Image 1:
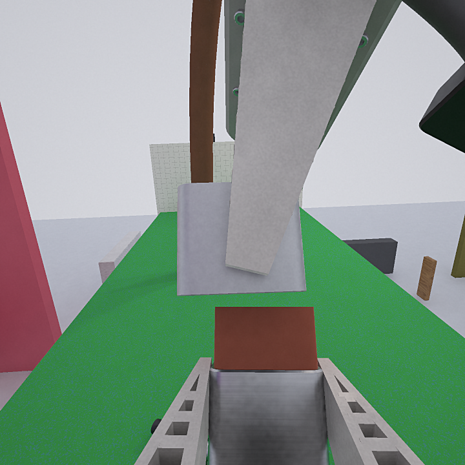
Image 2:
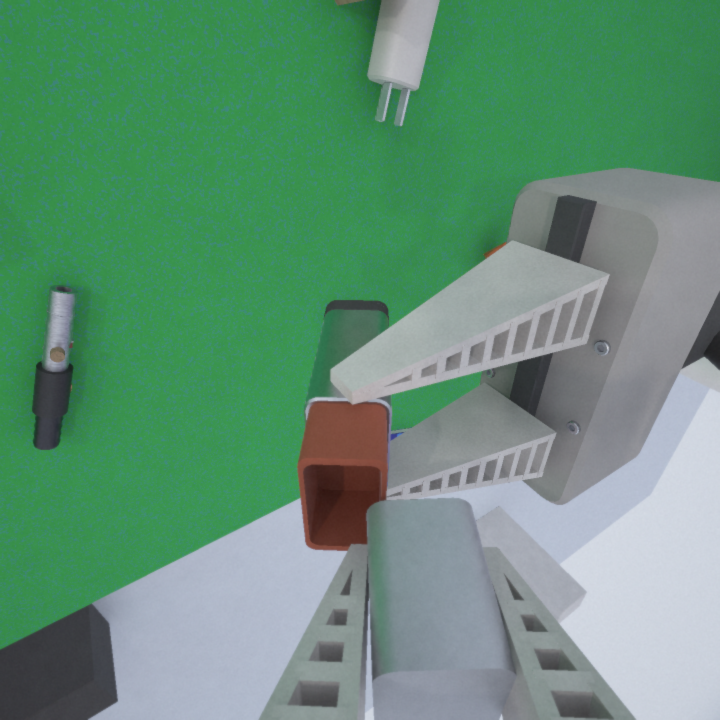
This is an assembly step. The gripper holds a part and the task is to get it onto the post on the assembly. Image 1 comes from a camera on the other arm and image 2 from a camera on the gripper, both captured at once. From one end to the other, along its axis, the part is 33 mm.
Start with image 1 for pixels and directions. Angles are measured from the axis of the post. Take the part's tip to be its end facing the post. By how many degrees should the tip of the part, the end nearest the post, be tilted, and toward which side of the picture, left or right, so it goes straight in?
2° to the left
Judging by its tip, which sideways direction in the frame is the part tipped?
Right
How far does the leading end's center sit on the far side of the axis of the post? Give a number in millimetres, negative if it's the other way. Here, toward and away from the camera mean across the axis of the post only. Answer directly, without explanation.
-18.7
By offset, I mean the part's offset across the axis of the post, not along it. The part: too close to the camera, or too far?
Too close
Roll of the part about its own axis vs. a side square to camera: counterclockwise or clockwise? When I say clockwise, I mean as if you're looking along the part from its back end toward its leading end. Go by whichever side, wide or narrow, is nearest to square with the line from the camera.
counterclockwise
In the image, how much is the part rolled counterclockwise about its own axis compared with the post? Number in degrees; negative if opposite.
2
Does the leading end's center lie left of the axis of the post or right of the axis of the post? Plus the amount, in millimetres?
left, 7.4 mm
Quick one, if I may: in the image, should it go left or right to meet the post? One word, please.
right
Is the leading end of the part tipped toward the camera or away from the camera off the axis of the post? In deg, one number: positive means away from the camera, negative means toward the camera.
3
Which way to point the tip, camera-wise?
Toward the camera.
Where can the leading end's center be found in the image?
(240, 293)
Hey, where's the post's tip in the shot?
(262, 306)
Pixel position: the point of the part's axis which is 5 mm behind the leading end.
(240, 277)
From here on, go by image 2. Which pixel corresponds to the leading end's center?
(416, 546)
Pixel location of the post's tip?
(343, 508)
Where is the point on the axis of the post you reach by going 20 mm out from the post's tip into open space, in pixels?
(336, 588)
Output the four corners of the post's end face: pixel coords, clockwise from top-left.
(296, 457), (388, 460), (383, 552), (306, 549)
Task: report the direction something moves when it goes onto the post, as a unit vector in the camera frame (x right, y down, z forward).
[0.04, -0.55, 0.84]
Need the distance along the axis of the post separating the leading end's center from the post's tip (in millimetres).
4.1 mm
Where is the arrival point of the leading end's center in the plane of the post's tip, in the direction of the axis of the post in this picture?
(415, 532)
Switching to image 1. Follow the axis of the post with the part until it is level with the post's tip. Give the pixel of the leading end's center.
(240, 306)
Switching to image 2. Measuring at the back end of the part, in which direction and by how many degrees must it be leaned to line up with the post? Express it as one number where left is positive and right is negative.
+3°
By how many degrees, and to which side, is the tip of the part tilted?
3° to the left
